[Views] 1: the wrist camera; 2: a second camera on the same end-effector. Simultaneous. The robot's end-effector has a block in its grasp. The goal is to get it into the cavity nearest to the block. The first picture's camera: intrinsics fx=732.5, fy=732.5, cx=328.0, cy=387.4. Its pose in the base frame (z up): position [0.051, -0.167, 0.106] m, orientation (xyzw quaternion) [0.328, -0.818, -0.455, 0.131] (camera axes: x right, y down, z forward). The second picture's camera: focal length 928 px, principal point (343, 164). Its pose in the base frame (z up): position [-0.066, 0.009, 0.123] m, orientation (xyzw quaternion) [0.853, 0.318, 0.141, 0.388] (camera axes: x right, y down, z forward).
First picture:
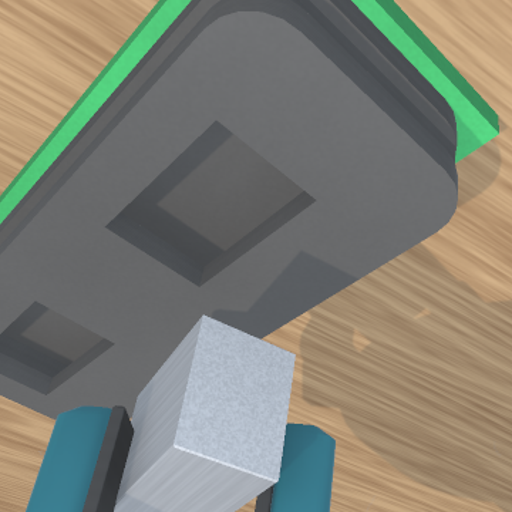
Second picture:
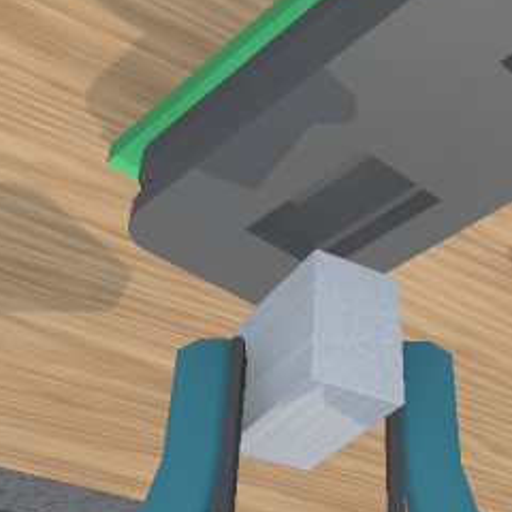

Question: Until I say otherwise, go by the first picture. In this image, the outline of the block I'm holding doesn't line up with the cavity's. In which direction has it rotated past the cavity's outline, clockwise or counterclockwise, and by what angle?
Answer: Counterclockwise, 12°.
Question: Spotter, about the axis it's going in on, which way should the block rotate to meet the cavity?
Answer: Clockwise
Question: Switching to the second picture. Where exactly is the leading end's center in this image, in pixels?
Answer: (313, 304)
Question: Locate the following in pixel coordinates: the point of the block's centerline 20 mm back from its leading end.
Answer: (309, 428)
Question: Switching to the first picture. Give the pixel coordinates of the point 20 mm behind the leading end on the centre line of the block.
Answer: (186, 497)
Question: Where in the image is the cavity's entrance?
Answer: (206, 214)
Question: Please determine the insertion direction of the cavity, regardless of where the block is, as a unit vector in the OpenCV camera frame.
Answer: [0.08, -0.83, 0.55]
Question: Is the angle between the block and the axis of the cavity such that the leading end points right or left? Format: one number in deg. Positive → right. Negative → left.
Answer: 0
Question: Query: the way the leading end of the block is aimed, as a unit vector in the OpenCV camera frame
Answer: [0.08, -0.83, 0.55]
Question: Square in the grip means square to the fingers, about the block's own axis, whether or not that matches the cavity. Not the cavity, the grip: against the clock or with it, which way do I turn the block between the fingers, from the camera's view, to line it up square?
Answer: against
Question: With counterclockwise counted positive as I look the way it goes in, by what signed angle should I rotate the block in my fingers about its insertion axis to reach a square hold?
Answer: 31°
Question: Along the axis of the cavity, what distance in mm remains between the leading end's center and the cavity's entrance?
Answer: 24.2 mm
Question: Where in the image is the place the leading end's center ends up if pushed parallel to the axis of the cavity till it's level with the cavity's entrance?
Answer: (237, 256)
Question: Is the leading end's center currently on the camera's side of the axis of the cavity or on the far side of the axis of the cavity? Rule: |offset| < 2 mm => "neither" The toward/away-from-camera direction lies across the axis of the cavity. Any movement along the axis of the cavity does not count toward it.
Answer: far side
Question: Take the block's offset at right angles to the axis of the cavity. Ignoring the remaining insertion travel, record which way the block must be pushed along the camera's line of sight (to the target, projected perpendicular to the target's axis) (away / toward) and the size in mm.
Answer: Toward, 7.7 mm
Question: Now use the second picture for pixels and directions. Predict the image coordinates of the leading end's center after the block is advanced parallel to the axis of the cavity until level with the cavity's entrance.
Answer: (317, 182)
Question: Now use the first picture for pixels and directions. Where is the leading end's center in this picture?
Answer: (212, 375)
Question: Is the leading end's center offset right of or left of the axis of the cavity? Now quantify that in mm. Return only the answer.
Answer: right, 6.2 mm
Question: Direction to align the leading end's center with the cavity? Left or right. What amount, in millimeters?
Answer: left, 6.2 mm
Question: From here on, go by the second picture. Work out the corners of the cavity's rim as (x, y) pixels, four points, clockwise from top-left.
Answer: (244, 229), (363, 148), (441, 200), (322, 272)
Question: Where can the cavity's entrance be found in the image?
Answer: (341, 215)
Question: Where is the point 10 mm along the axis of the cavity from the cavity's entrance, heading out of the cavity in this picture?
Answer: (340, 262)
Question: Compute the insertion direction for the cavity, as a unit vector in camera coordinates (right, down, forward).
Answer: [0.01, -0.75, 0.66]
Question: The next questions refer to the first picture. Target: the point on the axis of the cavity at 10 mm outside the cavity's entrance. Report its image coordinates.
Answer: (195, 261)
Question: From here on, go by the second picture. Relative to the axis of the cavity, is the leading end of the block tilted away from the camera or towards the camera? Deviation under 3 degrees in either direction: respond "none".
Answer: none
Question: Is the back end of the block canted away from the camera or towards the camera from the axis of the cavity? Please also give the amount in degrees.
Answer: 0 degrees
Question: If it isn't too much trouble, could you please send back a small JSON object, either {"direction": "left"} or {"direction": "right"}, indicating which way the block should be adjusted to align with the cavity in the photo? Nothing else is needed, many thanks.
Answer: {"direction": "right"}
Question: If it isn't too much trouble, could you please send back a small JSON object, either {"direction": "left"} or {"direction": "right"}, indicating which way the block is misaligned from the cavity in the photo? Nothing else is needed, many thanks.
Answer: {"direction": "left"}
